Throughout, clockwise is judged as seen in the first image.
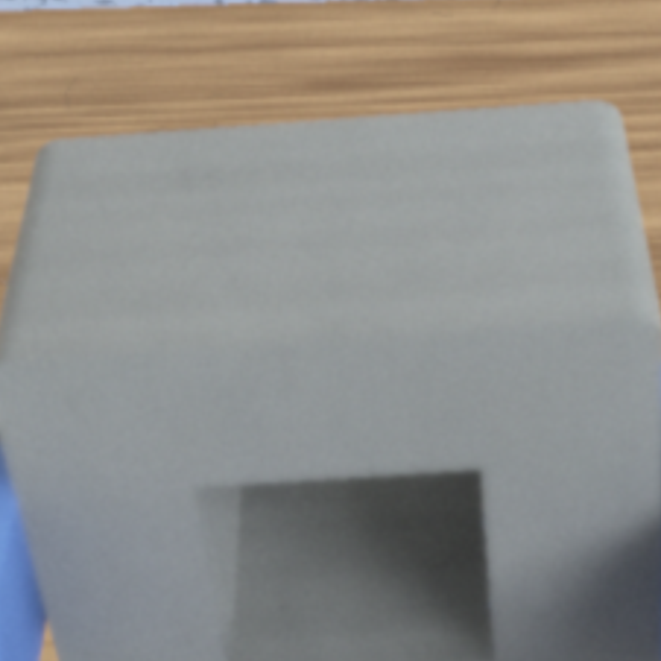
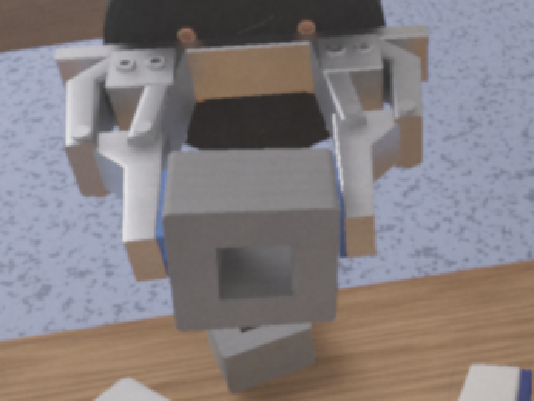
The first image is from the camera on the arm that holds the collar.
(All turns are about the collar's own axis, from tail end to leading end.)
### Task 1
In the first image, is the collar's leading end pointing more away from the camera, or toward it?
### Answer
Away
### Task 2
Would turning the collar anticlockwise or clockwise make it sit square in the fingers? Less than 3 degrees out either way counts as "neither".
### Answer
Clockwise
